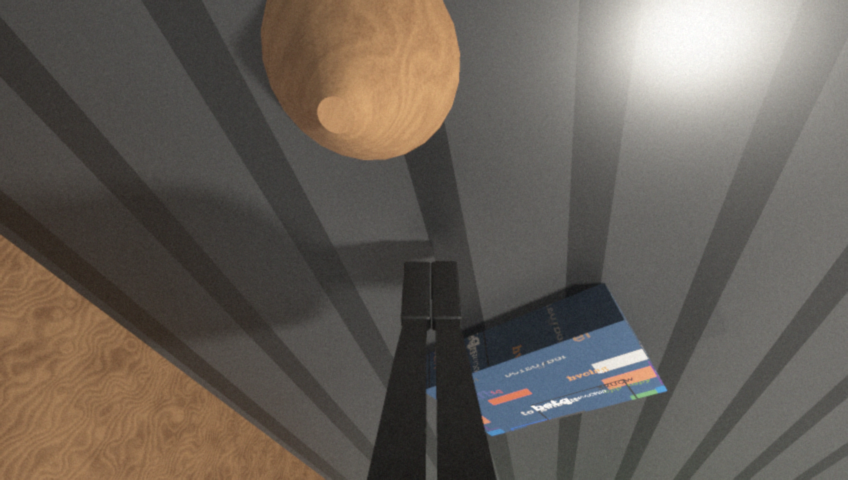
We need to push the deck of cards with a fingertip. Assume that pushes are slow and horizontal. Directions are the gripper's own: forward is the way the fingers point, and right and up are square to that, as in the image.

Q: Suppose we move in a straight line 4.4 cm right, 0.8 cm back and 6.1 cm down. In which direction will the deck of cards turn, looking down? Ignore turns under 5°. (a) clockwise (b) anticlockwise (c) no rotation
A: c

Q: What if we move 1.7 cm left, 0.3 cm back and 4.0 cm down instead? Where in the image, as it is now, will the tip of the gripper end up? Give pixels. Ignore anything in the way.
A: [393, 327]
